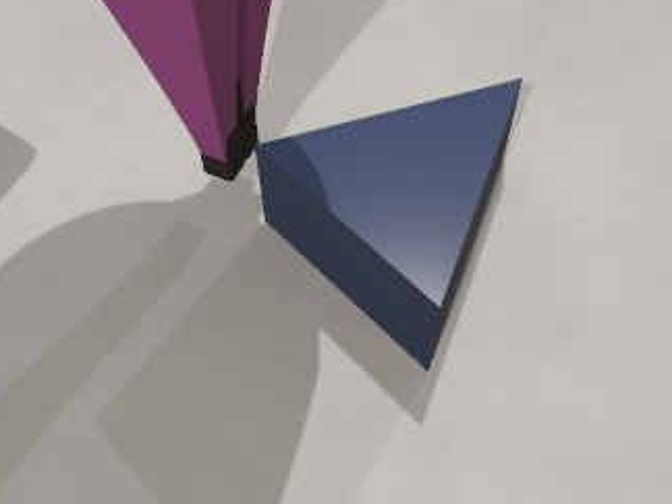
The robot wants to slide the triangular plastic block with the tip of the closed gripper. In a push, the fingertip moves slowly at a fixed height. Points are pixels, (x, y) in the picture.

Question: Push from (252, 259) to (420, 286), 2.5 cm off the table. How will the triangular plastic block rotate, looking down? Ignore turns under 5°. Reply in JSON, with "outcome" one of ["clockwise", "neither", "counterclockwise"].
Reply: {"outcome": "counterclockwise"}
